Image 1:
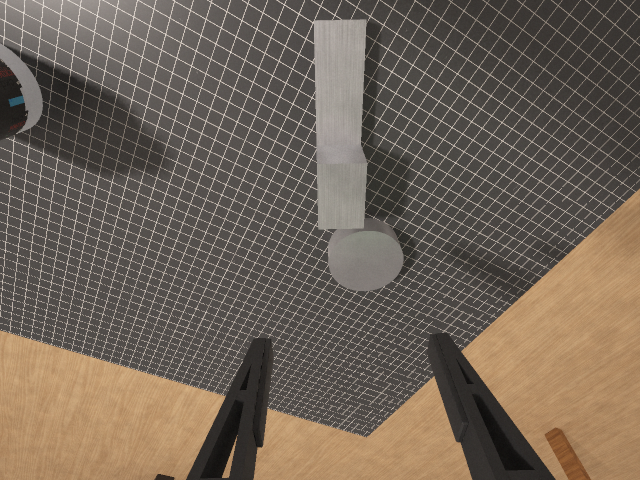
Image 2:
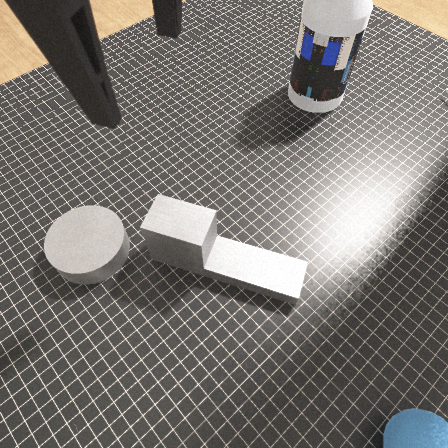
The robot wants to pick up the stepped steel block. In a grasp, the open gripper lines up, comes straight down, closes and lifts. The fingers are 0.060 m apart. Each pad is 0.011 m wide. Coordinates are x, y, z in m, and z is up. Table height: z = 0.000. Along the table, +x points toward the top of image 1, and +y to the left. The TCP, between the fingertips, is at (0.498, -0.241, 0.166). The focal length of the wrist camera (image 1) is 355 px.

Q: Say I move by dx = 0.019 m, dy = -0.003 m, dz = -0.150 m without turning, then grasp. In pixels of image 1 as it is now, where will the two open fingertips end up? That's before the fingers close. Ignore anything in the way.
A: (296, 163) and (380, 160)

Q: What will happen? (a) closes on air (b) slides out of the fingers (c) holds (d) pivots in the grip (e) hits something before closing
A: c

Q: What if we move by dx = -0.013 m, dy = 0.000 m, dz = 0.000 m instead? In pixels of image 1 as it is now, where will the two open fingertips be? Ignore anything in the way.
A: (274, 368) and (422, 364)

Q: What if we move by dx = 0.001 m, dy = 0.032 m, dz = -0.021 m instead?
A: (203, 308) and (341, 304)

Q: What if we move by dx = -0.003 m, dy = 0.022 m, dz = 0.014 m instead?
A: (207, 384) and (375, 380)

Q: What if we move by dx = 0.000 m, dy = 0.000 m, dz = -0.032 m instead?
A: (279, 293) and (409, 289)
